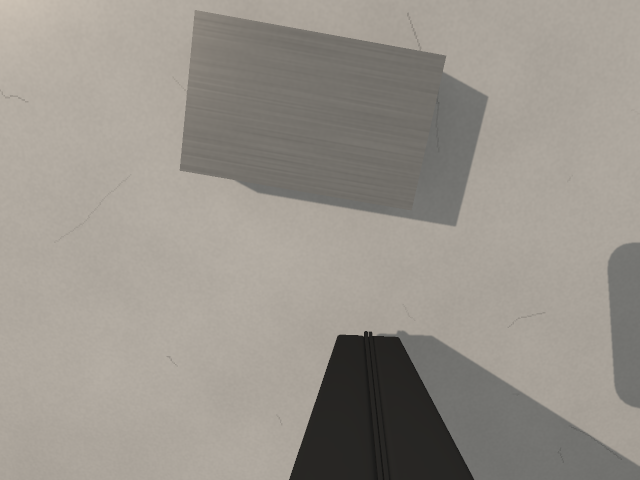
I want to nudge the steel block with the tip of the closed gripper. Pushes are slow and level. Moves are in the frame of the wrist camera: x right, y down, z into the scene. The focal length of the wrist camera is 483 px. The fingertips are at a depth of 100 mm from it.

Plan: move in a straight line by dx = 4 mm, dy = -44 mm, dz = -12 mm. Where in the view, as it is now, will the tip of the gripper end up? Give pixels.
(396, 128)

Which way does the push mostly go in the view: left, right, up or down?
up

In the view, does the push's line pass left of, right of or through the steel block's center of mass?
Right of it

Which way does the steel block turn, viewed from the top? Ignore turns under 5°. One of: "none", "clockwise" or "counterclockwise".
counterclockwise
